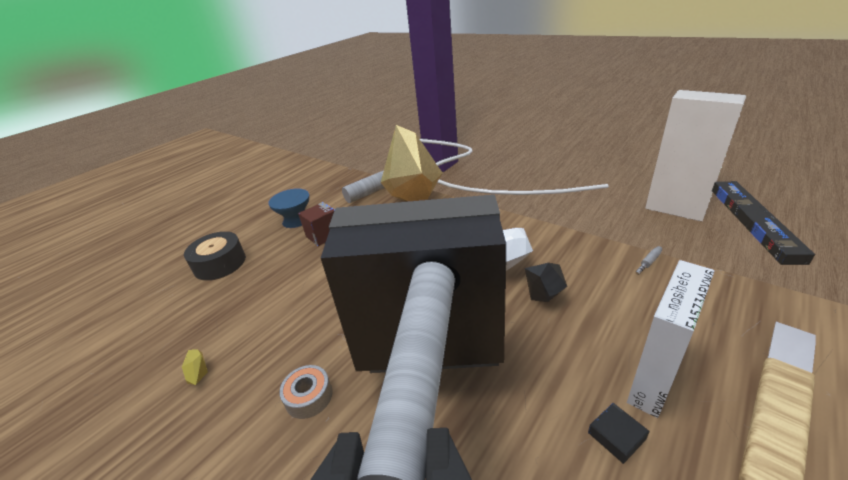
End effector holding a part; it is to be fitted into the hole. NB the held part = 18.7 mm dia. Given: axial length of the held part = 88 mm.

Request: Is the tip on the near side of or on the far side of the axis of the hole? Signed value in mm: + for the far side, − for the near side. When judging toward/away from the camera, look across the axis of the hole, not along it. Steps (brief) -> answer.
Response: Tip at (433, 278), hole at (439, 280)
Gap along the axis ≈ 2.9 mm
Pushed straight in, it lands at (433, 274)
Its miss has a component of 6.3 px to the near side
Scale that way ≈ 1.67 px/mm
Offset = 6.3 / 1.67 = 3.8 mm
Answer: -3.8

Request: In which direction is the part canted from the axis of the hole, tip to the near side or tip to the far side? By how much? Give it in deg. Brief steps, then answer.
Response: If it were straight, the part would be seen about 41° from end-on
It's seen about 42° from end-on
Its rear end leans 42 - 41 = 1° to the far side, so its tip points to the near side
Answer: 1° to the near side

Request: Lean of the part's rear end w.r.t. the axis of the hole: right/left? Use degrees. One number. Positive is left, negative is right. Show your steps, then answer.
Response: Tip at (433, 278)
50 mm back along its center line: (413, 374)
If it were straight, that would be at (435, 374)
The difference has a component of 22.1 px left
At about 2.89 px/mm, that's 22.1 / 2.89 = 7.6 mm
Its rear end leans asin(7.6 / 50) = 9° that way, so its tip points right
Answer: 9

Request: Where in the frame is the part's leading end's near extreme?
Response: (432, 262)

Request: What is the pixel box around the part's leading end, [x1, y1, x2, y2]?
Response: [413, 262, 454, 293]

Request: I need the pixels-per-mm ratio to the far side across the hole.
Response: 1.7

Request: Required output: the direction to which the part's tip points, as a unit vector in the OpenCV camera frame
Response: [0.16, -0.58, 0.80]

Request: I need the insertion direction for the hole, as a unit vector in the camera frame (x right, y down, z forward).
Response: [0.01, -0.57, 0.82]
